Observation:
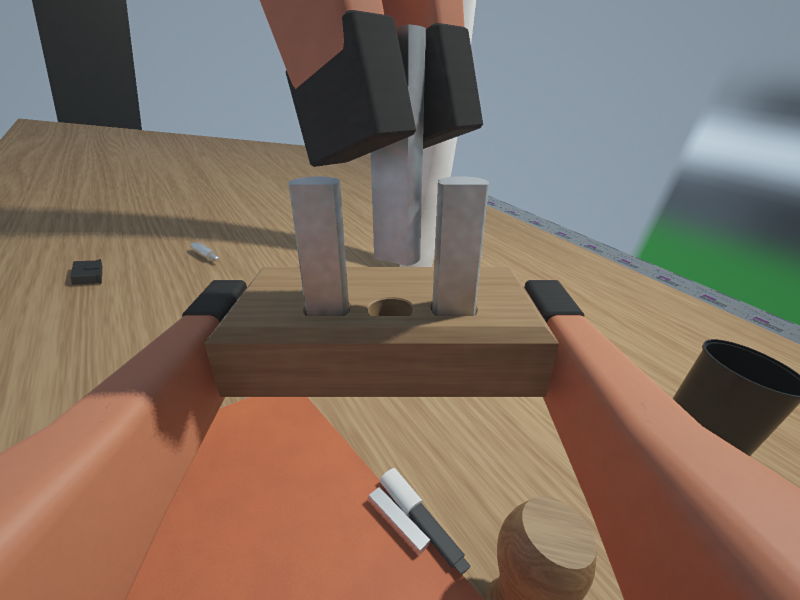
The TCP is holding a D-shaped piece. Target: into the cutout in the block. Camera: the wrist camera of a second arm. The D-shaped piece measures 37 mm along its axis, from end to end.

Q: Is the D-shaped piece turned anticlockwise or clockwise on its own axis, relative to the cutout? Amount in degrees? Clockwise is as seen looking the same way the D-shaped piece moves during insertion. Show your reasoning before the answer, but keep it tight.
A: Across its leading end, its midline runs from (378, 253) to (417, 262)
Matched to the cutout, that would run from (374, 258) to (420, 257)
So it's rolled about 31° clockwise
Final answer: 31° clockwise

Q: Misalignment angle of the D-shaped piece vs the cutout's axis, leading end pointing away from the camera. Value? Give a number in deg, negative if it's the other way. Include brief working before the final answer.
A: If it were straight, the D-shaped piece would be seen about 68° from end-on
It's seen about 69° from end-on
Its tail end leans 69 - 68 = 1° further from the camera, so its leading end points nearer to the camera
Final answer: -1
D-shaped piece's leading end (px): (397, 257)
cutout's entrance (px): (390, 308)
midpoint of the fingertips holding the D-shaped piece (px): (397, 147)
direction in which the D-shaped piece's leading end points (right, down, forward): [0.00, 0.89, 0.46]
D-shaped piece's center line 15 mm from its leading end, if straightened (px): (396, 180)
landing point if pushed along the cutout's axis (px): (397, 308)
